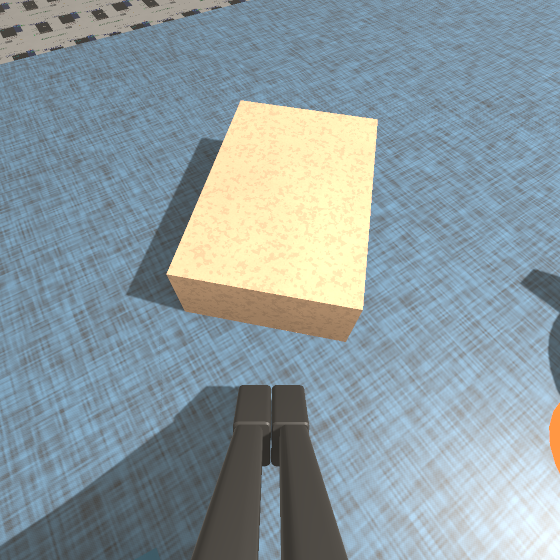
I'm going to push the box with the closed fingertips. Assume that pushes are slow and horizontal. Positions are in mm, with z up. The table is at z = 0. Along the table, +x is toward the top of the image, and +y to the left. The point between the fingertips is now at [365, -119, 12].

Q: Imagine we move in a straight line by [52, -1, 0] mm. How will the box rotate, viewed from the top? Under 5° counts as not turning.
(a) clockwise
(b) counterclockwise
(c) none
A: c

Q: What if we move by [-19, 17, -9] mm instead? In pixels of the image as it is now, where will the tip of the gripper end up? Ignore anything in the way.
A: [221, 467]

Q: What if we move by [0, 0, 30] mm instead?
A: [271, 383]
